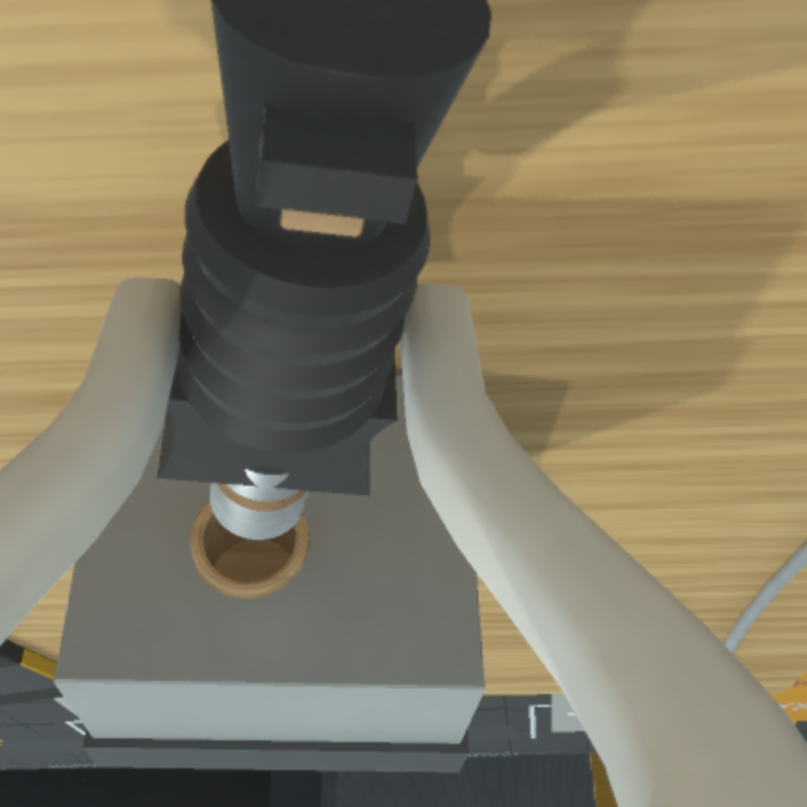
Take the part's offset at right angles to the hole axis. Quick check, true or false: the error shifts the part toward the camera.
True
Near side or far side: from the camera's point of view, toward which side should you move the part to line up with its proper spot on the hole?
Far side
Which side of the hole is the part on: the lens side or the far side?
the lens side
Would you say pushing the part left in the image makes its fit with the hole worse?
No
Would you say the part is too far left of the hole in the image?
No
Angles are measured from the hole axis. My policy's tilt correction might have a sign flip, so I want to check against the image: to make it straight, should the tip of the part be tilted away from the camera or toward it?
The tip should be tilted away from the camera.
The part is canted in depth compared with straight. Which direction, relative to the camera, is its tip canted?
Toward the camera
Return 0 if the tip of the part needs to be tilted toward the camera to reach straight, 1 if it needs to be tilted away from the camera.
1
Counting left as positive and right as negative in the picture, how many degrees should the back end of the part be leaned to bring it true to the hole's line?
8°
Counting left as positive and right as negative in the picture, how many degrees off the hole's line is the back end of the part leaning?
-8°
